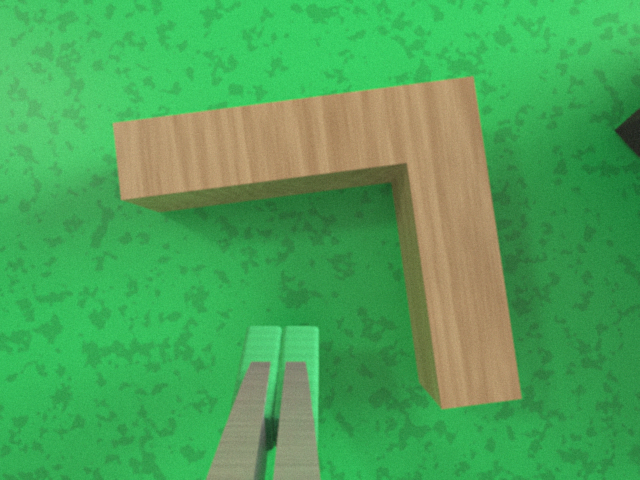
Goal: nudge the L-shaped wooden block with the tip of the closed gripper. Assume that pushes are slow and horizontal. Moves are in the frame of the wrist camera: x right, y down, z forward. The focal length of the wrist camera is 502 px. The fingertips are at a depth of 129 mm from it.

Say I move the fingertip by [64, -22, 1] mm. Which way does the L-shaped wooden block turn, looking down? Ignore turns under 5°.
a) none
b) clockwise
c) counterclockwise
c

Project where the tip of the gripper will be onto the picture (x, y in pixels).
[533, 257]

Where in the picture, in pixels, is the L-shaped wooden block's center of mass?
[359, 201]

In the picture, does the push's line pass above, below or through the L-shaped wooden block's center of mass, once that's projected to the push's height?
Below it
